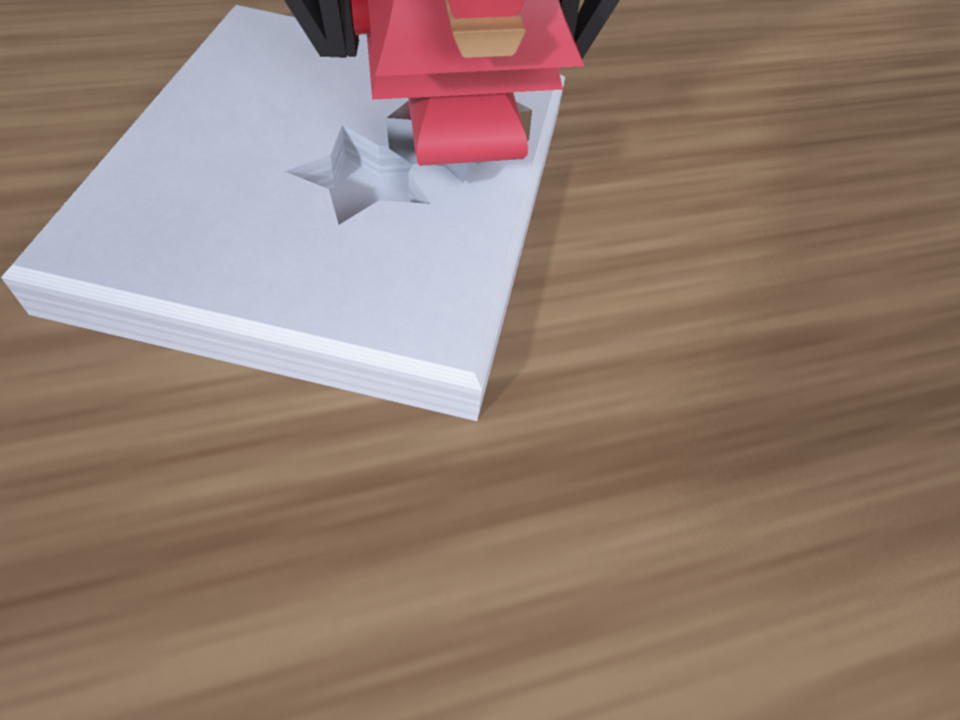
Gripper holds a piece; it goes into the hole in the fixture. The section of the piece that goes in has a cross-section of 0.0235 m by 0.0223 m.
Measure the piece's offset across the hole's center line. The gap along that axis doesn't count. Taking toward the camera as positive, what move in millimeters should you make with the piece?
5.1 mm
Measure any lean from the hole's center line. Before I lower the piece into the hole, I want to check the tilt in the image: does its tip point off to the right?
Yes
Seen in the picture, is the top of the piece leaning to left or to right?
left
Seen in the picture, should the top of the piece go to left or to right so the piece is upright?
right
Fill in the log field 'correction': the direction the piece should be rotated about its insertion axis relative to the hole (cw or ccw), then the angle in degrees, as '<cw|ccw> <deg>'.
cw 21
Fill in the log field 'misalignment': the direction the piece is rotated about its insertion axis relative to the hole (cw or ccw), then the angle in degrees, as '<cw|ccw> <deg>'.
ccw 21
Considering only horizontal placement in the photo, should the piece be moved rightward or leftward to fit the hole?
It should be moved leftward.
